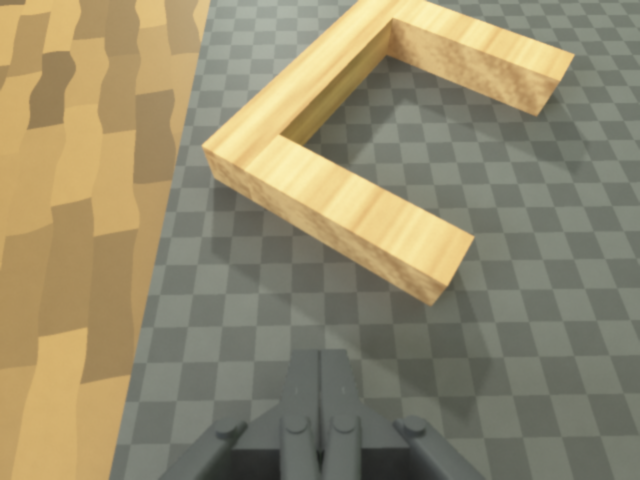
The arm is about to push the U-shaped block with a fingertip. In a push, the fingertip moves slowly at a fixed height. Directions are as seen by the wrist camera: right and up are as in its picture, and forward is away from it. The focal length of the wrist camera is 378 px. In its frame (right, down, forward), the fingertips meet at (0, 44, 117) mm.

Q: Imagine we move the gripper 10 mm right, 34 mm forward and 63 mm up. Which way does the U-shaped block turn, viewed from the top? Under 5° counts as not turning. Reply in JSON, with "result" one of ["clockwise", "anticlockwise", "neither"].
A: {"result": "neither"}
